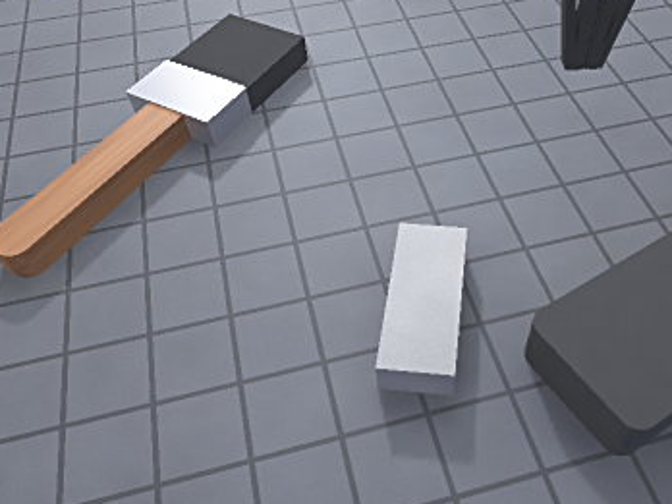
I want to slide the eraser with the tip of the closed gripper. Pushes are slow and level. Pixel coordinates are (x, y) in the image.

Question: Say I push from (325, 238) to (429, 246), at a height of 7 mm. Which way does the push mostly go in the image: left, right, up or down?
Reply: right

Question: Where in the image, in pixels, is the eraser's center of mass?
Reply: (424, 304)

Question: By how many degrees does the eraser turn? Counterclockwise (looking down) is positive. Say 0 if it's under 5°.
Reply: -23
